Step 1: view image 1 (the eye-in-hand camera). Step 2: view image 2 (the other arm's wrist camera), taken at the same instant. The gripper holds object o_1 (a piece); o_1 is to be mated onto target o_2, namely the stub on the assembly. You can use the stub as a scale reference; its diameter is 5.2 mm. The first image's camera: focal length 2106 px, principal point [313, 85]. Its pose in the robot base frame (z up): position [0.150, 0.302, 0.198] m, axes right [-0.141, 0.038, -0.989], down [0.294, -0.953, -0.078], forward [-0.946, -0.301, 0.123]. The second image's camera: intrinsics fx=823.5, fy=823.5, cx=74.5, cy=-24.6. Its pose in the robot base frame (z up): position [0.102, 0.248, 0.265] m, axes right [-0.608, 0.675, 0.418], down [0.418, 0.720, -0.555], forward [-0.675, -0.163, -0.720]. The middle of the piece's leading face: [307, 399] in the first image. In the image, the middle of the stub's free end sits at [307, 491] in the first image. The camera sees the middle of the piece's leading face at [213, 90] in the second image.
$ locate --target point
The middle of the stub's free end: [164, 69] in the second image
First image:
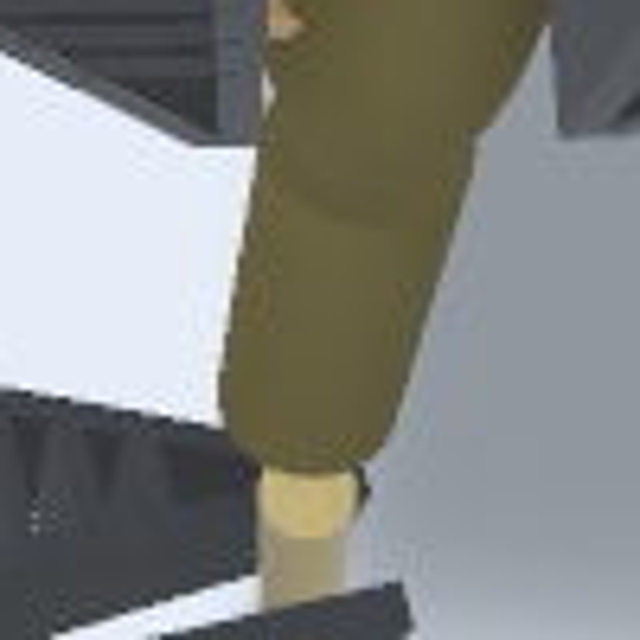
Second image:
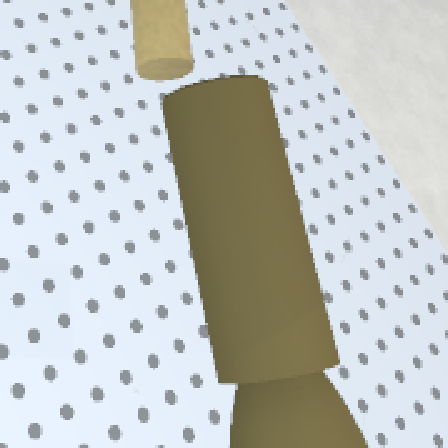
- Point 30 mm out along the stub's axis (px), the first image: [324, 257]
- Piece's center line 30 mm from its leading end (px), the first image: [390, 47]
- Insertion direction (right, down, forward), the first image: [-0.03, 0.49, 0.87]
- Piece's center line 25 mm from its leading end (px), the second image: [283, 395]
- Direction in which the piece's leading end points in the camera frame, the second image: [-0.16, -0.91, 0.38]
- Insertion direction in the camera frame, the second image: [-0.04, -0.86, 0.51]
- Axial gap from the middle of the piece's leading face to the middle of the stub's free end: 1.7 mm
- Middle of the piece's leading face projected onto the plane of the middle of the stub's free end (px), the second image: [210, 73]
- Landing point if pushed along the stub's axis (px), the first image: [306, 410]
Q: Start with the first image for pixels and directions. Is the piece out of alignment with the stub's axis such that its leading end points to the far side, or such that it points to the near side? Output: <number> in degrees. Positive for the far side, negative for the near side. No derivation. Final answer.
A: -9.5
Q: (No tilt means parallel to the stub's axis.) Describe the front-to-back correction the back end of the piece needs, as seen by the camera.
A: Leaning toward the camera
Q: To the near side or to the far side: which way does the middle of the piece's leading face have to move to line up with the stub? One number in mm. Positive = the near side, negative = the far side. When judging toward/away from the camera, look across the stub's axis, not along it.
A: +4.5
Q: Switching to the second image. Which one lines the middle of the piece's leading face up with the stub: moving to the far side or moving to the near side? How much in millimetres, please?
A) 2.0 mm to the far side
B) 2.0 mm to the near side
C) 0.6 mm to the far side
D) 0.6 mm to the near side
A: B
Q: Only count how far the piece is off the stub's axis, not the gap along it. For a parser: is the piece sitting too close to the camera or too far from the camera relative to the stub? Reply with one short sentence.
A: It is too far from the camera.
